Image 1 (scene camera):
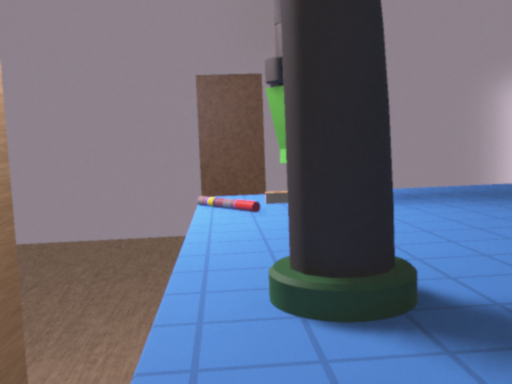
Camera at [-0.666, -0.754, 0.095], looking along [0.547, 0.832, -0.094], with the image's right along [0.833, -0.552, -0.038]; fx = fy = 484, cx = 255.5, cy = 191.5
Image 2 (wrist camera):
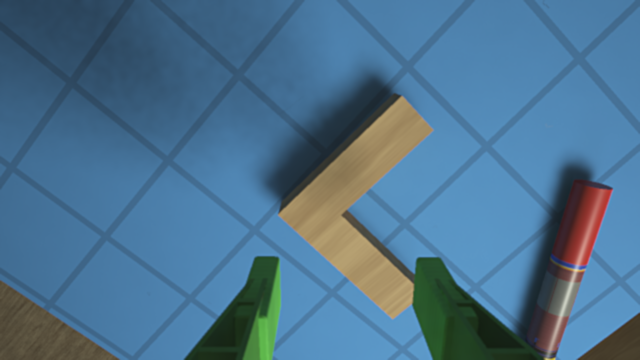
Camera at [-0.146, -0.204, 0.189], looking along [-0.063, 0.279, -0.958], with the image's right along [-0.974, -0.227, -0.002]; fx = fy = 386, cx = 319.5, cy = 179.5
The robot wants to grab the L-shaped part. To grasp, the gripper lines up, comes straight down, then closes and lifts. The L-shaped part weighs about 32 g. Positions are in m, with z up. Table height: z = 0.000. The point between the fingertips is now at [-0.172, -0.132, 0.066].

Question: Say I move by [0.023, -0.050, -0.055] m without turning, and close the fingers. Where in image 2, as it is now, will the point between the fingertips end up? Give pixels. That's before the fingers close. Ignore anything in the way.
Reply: [316, 113]

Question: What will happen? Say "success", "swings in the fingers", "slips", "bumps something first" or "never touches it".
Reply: bumps something first

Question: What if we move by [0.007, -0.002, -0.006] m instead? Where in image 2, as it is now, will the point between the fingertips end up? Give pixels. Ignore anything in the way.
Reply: [330, 264]

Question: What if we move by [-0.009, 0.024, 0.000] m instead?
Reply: [353, 341]
